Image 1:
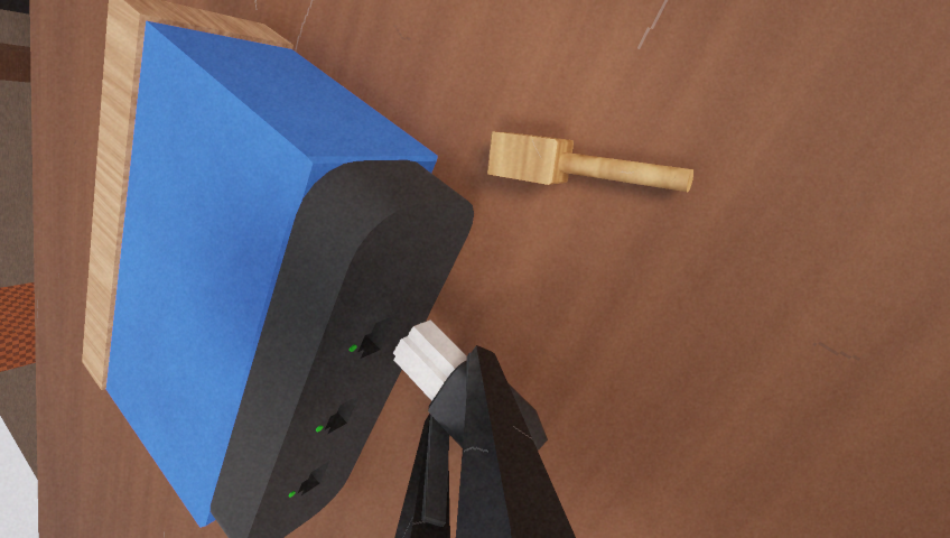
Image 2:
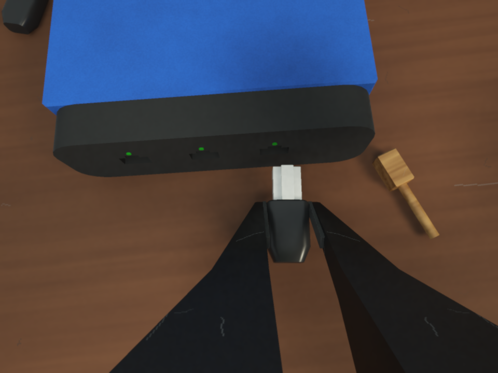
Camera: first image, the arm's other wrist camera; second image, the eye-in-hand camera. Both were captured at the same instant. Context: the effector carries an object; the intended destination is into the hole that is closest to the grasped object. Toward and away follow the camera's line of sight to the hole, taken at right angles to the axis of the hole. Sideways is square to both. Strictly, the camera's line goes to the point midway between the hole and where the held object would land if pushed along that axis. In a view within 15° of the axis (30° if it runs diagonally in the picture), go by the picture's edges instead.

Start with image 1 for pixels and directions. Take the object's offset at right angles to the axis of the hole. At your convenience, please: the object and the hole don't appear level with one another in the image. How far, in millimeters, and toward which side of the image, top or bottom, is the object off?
Toward the top, 5.2 mm

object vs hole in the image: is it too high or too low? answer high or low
high

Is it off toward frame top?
Yes

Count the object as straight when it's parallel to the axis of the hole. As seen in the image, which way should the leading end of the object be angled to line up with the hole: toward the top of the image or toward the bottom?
bottom
